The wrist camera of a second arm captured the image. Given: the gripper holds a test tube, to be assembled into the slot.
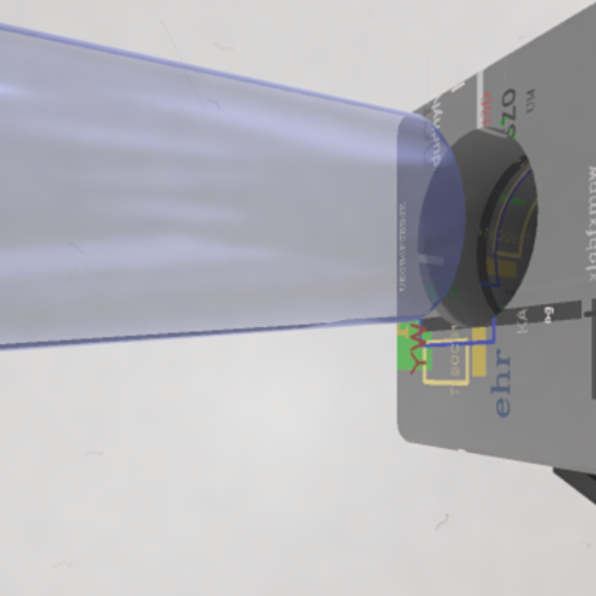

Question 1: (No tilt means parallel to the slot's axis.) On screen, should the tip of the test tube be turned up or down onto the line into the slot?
down

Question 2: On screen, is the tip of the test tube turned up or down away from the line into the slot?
up

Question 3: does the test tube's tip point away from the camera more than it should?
yes

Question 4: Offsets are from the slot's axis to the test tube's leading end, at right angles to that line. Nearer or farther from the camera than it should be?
nearer
